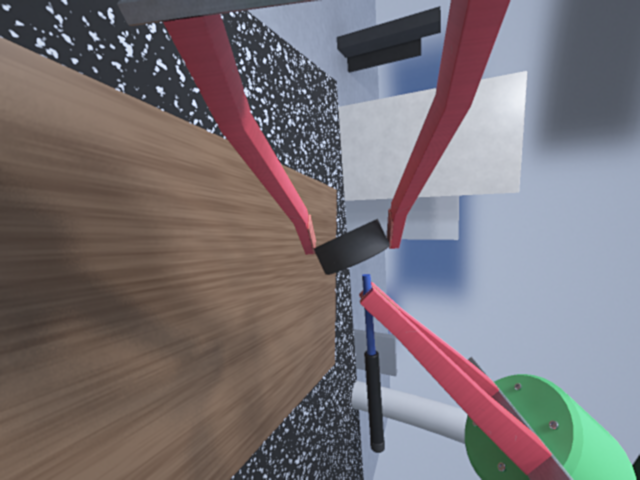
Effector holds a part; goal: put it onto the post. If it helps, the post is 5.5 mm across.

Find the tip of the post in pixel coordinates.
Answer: (366, 274)

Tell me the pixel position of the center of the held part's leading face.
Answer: (357, 260)

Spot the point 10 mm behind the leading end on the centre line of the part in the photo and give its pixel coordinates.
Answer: (351, 246)

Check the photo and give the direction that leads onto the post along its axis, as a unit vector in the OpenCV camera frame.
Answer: [0.08, 0.99, 0.12]

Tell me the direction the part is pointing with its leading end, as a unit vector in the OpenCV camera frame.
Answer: [0.42, 0.91, -0.01]

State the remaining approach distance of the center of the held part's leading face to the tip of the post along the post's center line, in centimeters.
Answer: 0.87 cm

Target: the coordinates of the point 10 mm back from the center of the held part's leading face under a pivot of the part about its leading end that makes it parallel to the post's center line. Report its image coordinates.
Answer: (356, 244)

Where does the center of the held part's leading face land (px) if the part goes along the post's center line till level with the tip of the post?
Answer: (358, 273)

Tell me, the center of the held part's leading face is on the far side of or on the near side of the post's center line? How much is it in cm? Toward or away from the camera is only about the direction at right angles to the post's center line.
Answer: Hard to tell from this view: probably between 0.20 cm to the near side and 0.90 cm to the far side. A closer look or another angle would help.

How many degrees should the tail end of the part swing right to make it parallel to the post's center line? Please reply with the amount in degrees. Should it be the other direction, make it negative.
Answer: 20.9

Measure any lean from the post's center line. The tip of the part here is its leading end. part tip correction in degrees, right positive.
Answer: -20.9

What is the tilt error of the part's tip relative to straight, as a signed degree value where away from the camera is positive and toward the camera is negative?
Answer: -5.3°

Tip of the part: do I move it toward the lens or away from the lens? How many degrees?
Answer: Away from the lens, 5.3°

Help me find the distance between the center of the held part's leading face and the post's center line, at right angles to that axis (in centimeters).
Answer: 0.75
